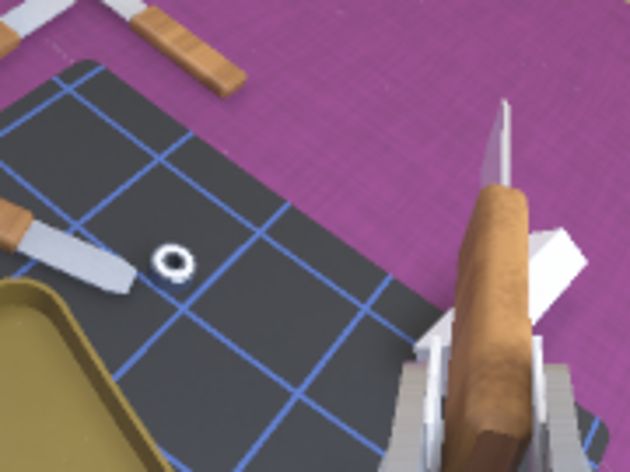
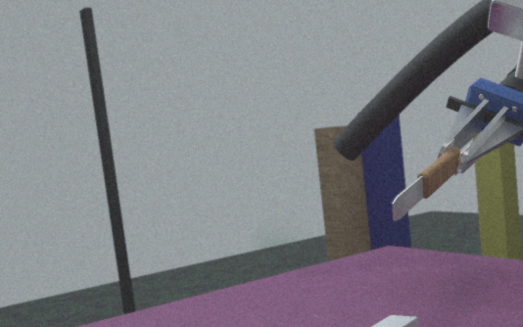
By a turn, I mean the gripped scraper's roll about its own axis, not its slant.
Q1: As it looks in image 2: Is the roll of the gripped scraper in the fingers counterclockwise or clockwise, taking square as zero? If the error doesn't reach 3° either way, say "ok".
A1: counterclockwise
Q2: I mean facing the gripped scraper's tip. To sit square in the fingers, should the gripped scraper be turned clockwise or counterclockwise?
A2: clockwise
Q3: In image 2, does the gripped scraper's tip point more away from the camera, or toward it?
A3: toward
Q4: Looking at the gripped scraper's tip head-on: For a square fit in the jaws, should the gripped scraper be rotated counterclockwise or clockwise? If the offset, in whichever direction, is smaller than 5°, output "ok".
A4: clockwise
